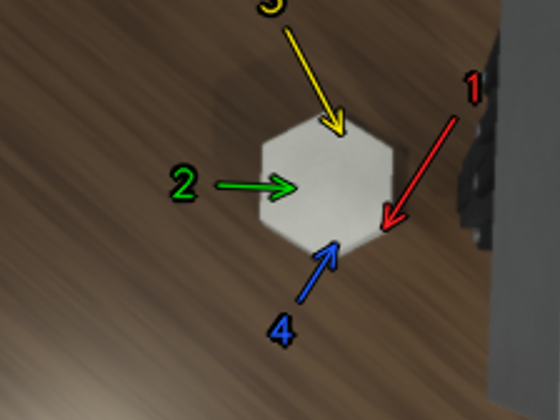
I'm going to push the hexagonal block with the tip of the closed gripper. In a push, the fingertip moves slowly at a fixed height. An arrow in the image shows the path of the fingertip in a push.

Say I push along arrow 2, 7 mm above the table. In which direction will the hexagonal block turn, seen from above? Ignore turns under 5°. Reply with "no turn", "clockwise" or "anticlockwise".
no turn
